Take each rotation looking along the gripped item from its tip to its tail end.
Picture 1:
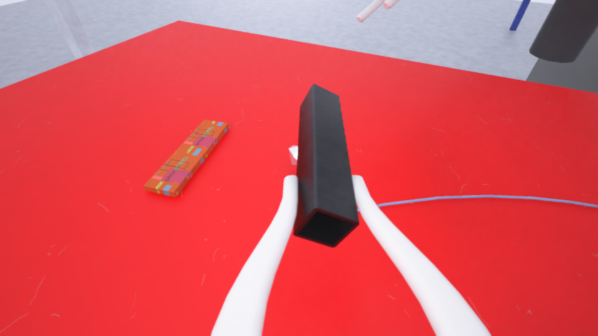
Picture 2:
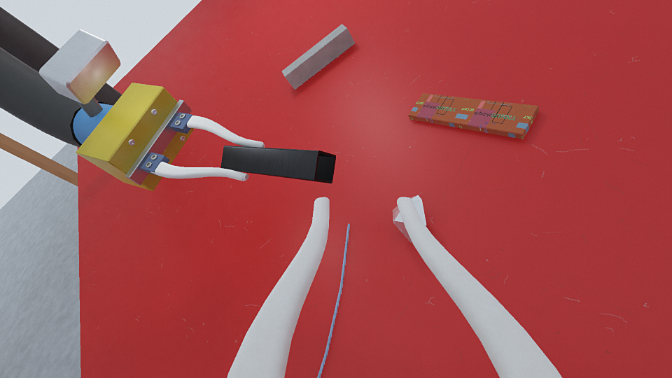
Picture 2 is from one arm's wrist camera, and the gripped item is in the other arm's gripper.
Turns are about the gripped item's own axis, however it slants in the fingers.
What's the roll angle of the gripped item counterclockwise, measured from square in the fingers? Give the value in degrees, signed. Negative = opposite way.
26
